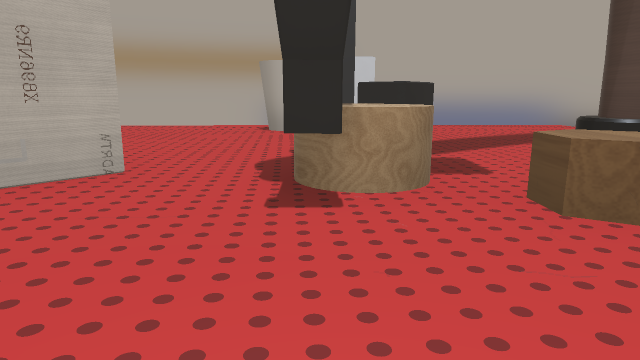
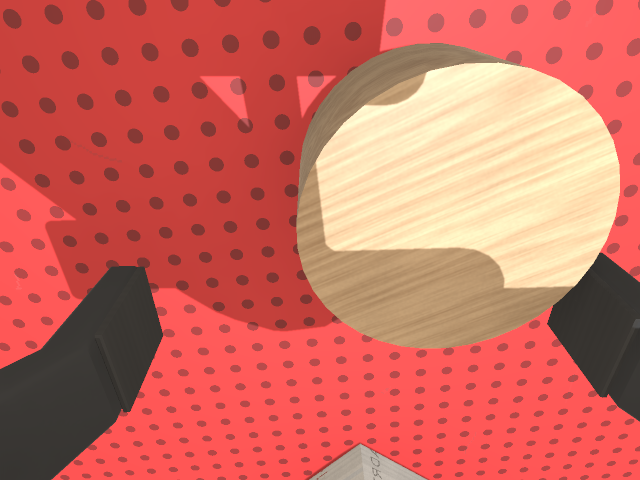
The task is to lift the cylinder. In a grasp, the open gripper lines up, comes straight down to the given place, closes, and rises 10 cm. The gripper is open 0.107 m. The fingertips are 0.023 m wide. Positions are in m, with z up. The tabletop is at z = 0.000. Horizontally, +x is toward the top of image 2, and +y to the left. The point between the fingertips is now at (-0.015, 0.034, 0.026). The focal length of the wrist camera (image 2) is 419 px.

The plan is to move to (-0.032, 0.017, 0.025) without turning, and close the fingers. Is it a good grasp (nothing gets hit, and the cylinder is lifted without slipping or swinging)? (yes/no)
no

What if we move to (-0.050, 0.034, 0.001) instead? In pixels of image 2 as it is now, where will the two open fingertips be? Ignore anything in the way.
(196, 334) and (493, 325)
